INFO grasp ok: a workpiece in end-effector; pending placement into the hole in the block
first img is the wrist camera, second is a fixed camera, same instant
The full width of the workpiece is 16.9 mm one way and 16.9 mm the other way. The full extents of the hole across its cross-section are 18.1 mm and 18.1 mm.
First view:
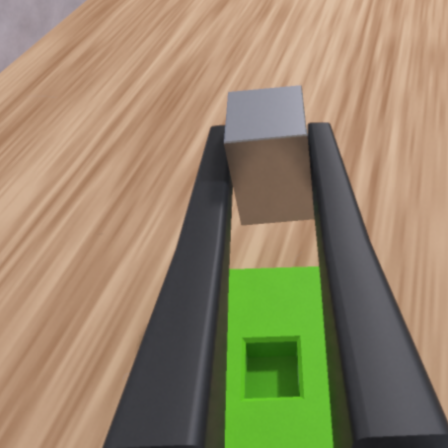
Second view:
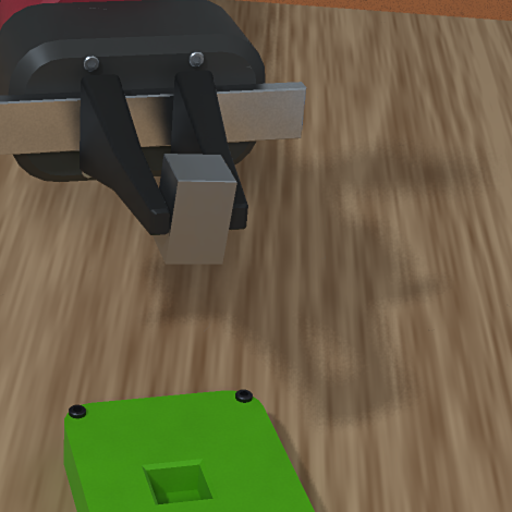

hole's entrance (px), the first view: (271, 366)
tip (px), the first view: (276, 194)
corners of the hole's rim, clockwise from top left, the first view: (245, 341), (297, 339), (300, 394), (244, 396)
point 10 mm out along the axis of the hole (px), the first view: (271, 352)
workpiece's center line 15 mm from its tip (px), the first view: (270, 150)
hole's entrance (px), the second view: (179, 481)
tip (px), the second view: (186, 250)
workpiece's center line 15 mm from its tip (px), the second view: (194, 203)
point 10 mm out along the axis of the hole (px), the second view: (181, 456)
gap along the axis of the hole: 86 mm
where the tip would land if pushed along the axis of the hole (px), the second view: (171, 482)
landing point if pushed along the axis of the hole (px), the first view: (280, 366)
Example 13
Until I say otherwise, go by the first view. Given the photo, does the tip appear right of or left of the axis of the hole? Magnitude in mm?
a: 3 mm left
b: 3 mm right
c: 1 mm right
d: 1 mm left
b
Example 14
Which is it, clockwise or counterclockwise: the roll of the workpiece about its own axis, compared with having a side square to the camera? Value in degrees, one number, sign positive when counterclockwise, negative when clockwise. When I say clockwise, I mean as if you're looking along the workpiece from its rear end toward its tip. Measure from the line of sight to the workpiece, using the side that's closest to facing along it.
-5
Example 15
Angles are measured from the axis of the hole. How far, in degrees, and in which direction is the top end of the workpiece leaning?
5° to the left
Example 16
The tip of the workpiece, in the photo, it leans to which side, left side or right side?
right
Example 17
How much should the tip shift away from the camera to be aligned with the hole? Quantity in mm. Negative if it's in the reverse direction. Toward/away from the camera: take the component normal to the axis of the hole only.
0
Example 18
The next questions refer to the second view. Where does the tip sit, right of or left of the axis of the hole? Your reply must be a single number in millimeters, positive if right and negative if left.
-3
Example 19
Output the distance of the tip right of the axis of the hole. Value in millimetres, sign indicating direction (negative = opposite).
-3
